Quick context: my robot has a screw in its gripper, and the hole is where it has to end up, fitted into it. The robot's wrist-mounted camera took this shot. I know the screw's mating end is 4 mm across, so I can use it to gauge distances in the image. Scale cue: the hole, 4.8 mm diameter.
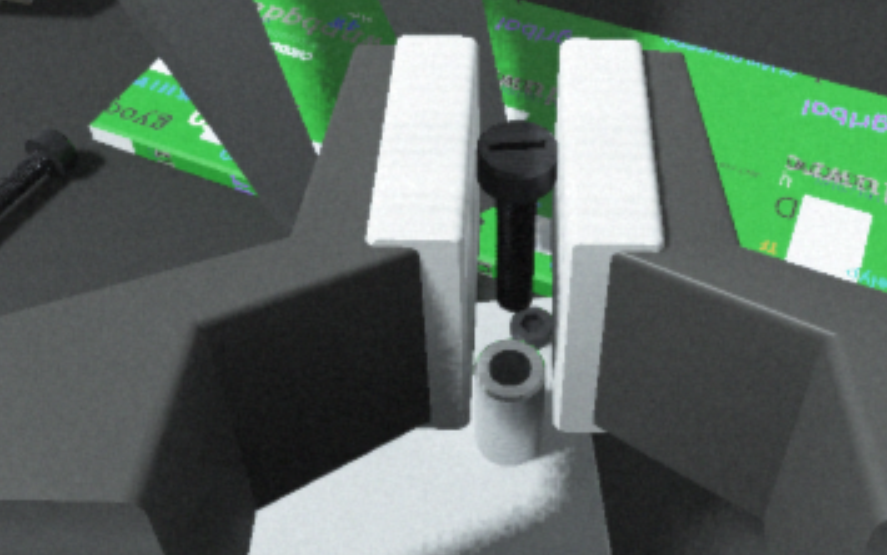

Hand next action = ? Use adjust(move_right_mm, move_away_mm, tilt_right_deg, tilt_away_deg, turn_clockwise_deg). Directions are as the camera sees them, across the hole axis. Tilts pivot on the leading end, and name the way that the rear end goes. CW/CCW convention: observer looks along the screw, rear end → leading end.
adjust(-0.3, -0.1, 0, 0, 0)
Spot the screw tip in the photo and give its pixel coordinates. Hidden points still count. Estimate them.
x=514, y=297
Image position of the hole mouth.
x=510, y=367
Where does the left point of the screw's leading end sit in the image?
x=495, y=297
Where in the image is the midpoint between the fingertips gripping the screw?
x=517, y=141
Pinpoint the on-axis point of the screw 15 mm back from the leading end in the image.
x=516, y=199
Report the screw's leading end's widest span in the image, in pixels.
39
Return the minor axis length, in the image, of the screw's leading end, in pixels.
31
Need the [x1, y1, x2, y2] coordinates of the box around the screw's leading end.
[495, 282, 533, 313]
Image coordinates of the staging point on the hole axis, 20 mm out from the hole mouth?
x=511, y=251
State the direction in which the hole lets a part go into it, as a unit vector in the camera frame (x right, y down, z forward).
[-0.01, 0.76, 0.66]
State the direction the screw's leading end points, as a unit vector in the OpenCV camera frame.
[-0.01, 0.76, 0.65]
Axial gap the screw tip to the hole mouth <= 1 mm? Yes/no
no
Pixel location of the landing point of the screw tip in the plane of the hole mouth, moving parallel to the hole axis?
x=513, y=367
